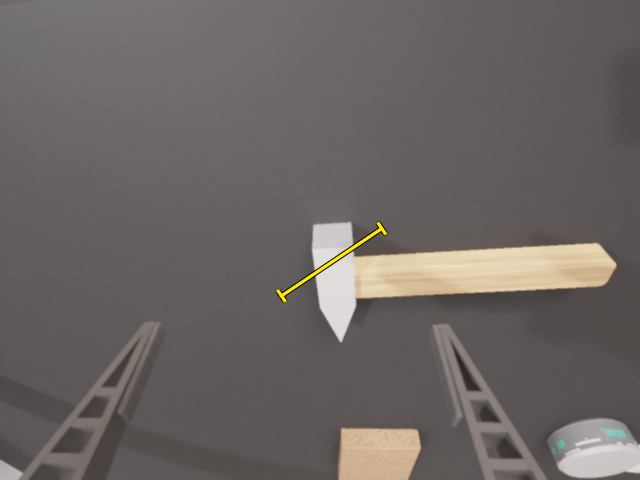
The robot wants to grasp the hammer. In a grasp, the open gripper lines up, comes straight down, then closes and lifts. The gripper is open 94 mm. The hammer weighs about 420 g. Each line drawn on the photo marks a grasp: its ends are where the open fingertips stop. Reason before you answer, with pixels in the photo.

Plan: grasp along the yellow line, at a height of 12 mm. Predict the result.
Open fingertips: (281, 295) and (381, 228)
Way in: clear.
The fingers overlap it by 13 mm from their tips.
Width at the pads: 34 mm
Once gripped, the pads press on it about 20° from head-on.
Weight: about 420 g
Center of mass: (350, 277), 20 mm horizontally from the middle of where it's gripped
That's more twist than the pads can resist.
Answer: It swings in the fingers, since they grip too far from its center of mass.
